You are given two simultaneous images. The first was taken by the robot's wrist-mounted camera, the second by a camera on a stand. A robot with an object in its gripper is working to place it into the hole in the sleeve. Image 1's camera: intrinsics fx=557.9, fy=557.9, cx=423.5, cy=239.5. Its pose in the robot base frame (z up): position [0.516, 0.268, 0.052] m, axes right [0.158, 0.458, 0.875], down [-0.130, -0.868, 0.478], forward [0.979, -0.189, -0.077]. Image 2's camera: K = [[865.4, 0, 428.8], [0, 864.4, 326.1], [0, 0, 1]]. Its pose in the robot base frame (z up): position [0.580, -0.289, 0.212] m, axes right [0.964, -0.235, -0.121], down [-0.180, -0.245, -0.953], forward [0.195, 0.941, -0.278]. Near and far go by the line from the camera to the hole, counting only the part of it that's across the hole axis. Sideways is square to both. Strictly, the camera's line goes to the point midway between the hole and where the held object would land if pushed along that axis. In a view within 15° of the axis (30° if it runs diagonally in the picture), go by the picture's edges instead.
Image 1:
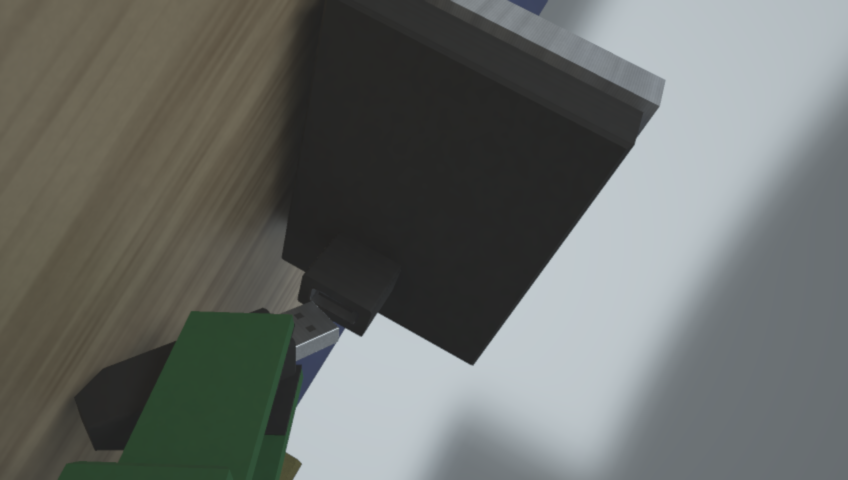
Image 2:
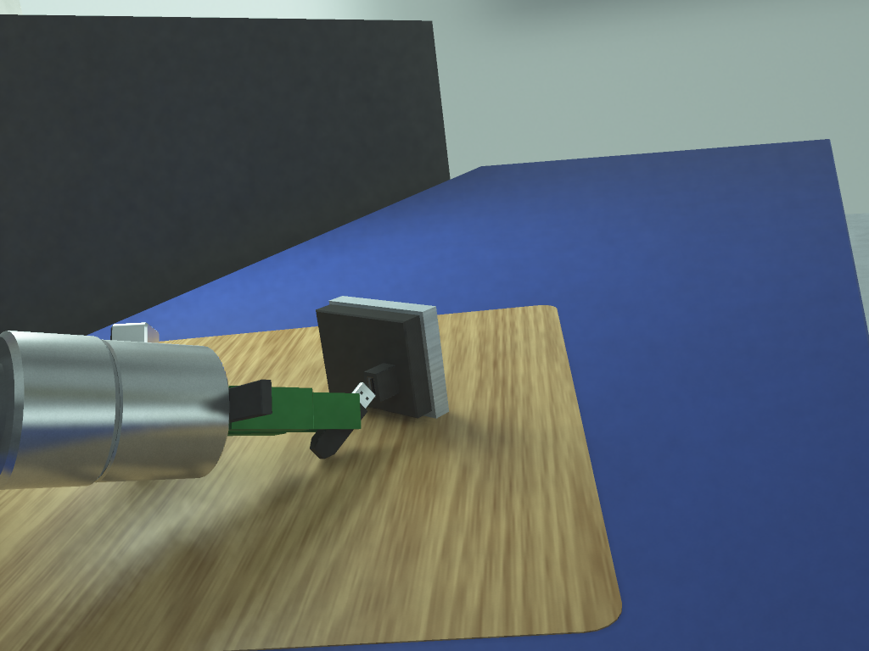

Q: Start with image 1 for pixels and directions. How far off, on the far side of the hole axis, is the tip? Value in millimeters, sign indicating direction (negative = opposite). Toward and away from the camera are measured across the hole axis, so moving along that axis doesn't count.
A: 0.7

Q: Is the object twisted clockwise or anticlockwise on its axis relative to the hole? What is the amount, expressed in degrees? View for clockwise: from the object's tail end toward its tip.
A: anticlockwise, 17.9°

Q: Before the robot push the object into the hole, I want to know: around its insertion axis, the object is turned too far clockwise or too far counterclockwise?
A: Too far counterclockwise

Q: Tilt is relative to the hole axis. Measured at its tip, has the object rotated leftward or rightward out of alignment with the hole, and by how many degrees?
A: Rightward, 28.3°

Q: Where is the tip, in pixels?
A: (325, 320)

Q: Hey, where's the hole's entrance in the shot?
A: (333, 306)

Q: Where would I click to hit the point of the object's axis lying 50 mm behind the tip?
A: (97, 418)

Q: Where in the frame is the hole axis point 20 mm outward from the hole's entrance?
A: (287, 368)

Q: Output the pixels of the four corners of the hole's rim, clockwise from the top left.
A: (312, 287), (357, 313), (353, 324), (309, 299)

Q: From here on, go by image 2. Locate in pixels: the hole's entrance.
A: (371, 387)

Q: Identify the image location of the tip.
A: (367, 389)

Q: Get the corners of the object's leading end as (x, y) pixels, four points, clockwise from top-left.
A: (359, 382), (363, 382), (376, 395), (372, 395)

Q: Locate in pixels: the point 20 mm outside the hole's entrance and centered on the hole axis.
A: (348, 398)

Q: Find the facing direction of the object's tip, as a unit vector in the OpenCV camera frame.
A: [0.55, -0.70, 0.46]

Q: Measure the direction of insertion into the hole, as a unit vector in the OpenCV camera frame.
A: [0.66, -0.29, 0.70]

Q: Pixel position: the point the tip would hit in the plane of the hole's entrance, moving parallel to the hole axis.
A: (372, 386)

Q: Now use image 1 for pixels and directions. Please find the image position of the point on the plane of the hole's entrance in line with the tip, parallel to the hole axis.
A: (334, 308)
